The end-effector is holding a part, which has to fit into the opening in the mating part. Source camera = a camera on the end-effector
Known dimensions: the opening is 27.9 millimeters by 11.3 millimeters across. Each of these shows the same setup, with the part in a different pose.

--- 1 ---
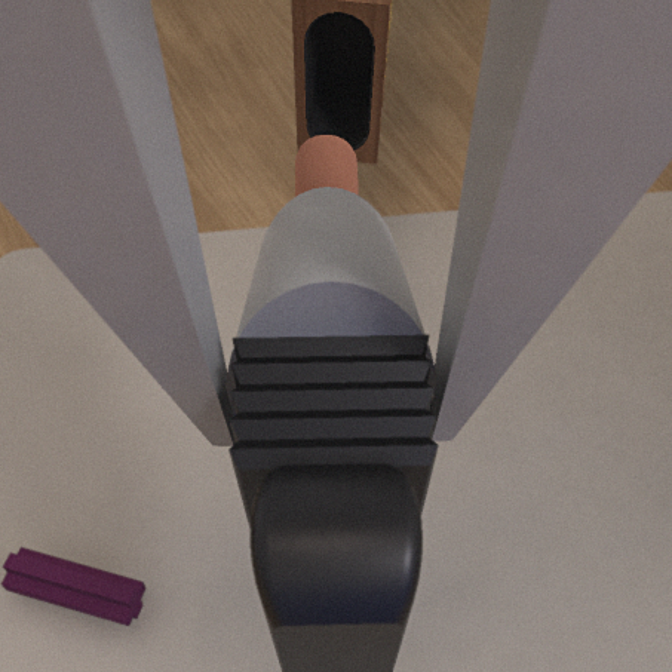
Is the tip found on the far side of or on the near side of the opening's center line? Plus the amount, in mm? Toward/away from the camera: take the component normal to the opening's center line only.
far side, 2.5 mm

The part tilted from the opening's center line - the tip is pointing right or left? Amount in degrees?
left, 6°

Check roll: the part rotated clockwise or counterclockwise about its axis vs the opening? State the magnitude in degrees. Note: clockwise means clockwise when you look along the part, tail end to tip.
counterclockwise, 1°

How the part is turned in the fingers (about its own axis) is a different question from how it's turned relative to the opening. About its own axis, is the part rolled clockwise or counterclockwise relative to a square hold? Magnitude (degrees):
0°
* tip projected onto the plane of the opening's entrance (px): (338, 101)

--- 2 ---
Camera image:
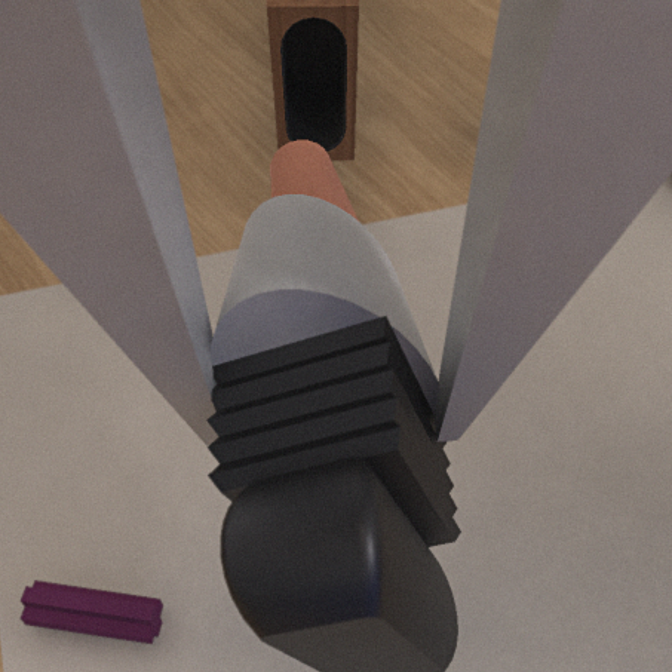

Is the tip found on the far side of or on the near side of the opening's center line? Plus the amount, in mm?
near side, 2.9 mm

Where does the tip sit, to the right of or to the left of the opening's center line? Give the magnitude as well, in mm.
left, 0.1 mm

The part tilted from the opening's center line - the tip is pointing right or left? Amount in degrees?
left, 3°

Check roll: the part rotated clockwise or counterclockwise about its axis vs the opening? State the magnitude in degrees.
counterclockwise, 20°

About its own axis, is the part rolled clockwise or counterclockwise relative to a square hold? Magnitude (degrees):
counterclockwise, 19°
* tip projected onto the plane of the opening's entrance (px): (314, 77)

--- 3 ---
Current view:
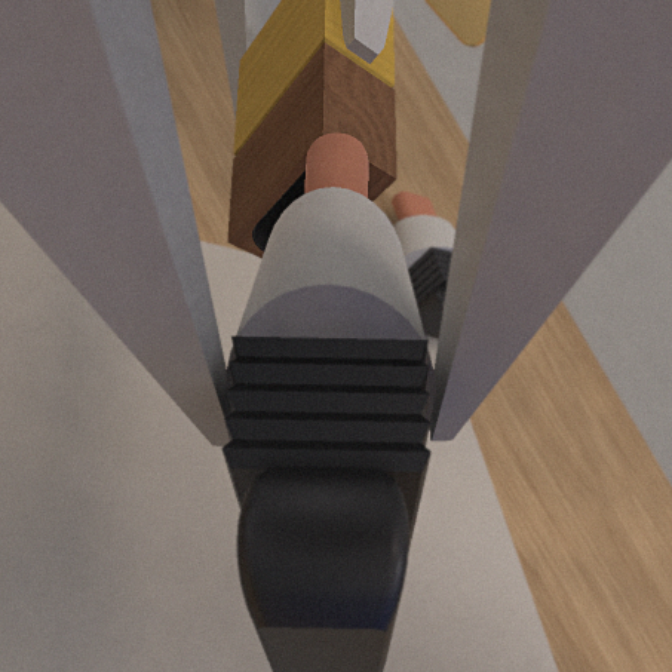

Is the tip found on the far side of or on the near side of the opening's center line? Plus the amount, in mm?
near side, 9.7 mm

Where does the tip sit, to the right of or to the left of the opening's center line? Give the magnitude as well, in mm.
right, 5.3 mm

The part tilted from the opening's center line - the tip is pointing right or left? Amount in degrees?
right, 1°

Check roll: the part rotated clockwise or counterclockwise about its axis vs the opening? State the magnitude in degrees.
counterclockwise, 36°

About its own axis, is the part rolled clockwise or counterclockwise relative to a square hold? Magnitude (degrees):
0°
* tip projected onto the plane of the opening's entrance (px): (337, 173)

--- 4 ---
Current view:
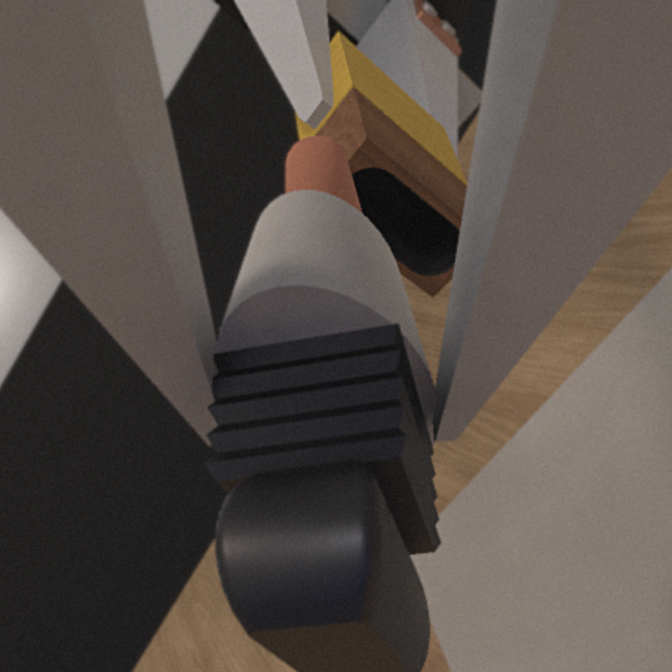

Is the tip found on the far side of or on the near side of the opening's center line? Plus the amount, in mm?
near side, 13.1 mm

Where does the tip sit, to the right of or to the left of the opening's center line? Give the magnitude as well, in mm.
left, 11.8 mm

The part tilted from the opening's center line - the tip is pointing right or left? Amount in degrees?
right, 8°

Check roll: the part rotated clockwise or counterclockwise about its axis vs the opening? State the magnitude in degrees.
clockwise, 36°

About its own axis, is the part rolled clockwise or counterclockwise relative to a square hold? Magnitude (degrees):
counterclockwise, 13°
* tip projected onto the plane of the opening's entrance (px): (325, 177)

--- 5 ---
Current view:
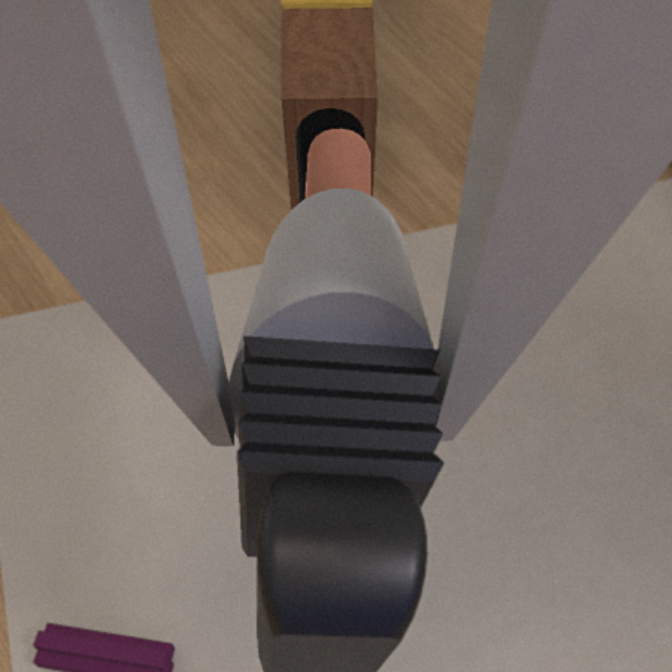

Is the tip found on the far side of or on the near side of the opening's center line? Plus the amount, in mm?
near side, 7.6 mm

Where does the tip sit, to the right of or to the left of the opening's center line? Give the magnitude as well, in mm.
right, 0.6 mm

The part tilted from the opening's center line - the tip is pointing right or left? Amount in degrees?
right, 2°

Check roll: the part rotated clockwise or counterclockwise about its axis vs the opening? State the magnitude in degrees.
clockwise, 6°

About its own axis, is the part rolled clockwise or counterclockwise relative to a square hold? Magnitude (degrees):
clockwise, 6°
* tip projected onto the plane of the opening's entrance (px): (333, 140)

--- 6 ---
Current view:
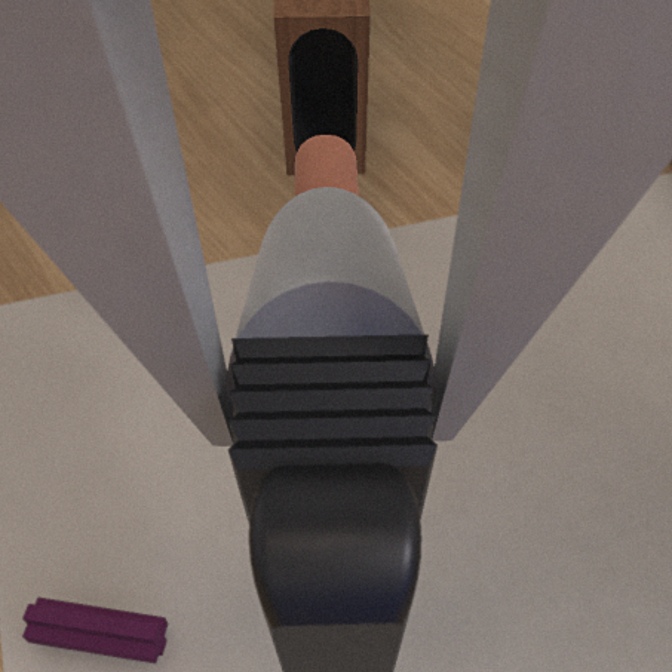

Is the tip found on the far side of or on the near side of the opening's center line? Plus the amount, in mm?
0.0 mm

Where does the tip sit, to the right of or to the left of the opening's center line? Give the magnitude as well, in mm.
0.0 mm

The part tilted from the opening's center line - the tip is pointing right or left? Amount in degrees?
0°

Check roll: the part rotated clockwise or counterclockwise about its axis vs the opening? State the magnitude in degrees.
0°

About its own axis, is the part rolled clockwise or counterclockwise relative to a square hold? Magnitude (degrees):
0°
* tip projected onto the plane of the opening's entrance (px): (324, 104)

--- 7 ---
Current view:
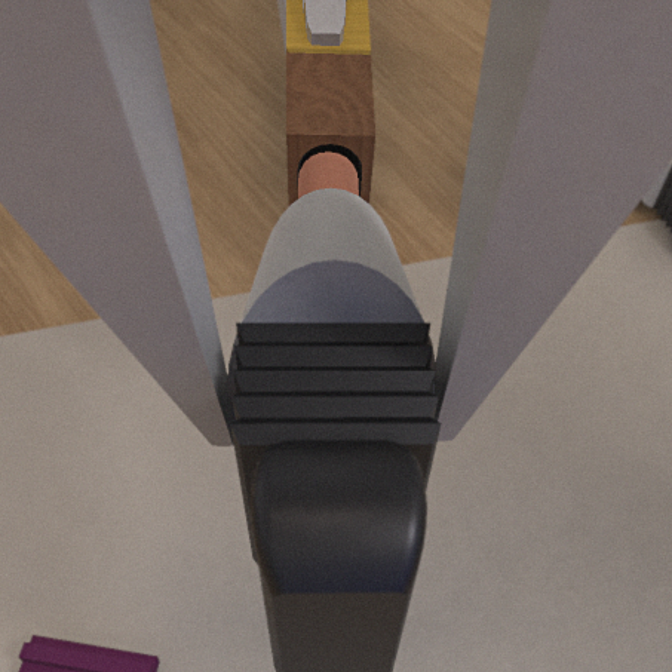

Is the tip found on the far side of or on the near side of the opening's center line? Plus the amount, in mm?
near side, 10.6 mm

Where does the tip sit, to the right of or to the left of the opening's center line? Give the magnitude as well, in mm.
left, 0.3 mm

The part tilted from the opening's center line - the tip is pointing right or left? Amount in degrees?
0°

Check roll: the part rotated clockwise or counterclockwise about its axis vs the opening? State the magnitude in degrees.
counterclockwise, 1°

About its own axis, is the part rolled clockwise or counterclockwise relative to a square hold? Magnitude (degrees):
clockwise, 2°
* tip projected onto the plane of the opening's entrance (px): (326, 161)

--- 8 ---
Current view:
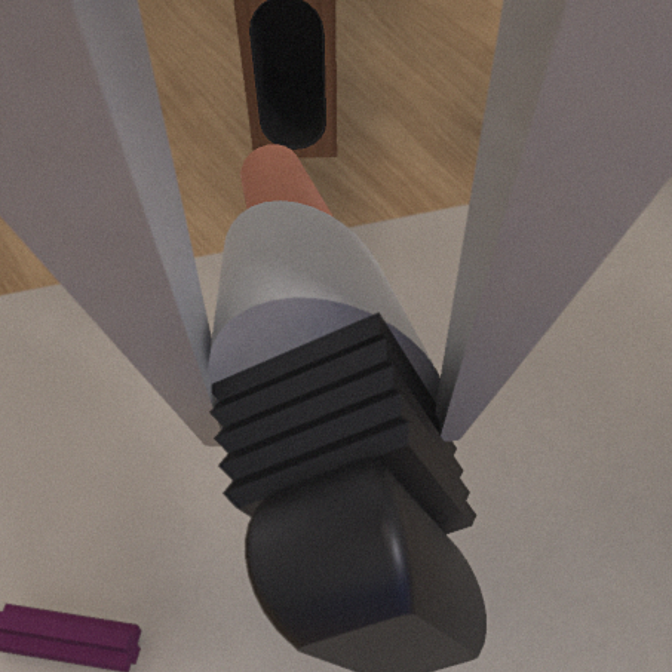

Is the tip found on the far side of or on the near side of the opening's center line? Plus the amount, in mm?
far side, 8.5 mm

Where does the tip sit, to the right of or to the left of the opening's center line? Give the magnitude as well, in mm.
right, 0.2 mm

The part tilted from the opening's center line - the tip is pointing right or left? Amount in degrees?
left, 10°

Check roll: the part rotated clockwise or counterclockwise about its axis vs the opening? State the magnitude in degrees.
counterclockwise, 22°

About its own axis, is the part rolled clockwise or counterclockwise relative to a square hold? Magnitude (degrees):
counterclockwise, 22°
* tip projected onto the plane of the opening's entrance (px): (291, 122)
